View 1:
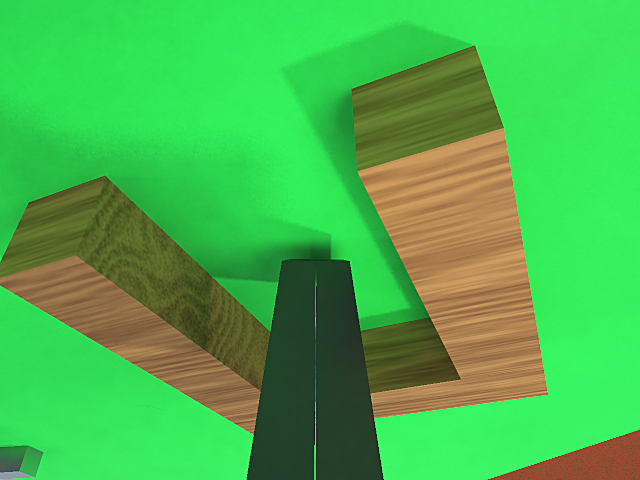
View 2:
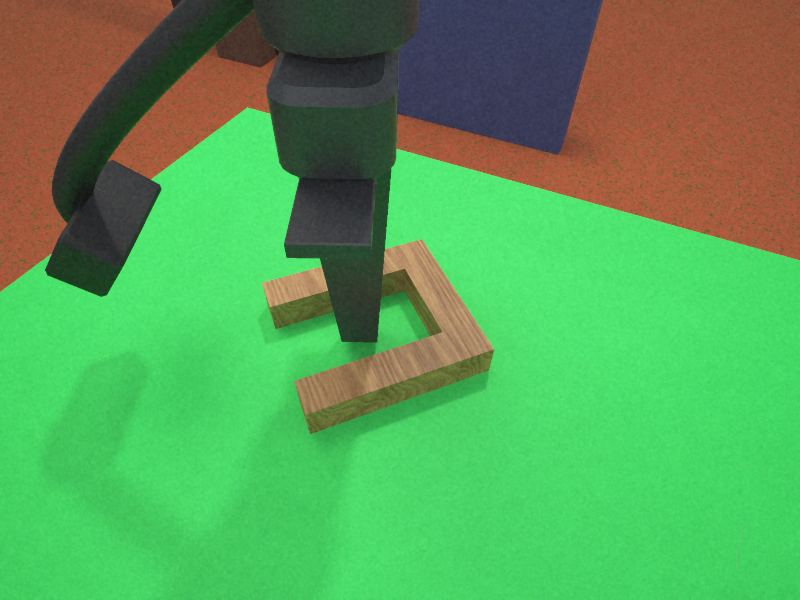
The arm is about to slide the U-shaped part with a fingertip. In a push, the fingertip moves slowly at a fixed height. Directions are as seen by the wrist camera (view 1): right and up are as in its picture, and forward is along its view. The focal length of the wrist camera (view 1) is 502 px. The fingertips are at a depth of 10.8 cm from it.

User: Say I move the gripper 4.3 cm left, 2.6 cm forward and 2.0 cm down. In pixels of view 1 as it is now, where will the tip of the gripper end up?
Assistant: [156, 346]

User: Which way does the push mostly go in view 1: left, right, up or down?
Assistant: left

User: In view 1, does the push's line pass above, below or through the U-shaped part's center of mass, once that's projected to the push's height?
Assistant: Above it

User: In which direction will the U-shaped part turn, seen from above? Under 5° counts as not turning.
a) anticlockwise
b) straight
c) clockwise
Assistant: a
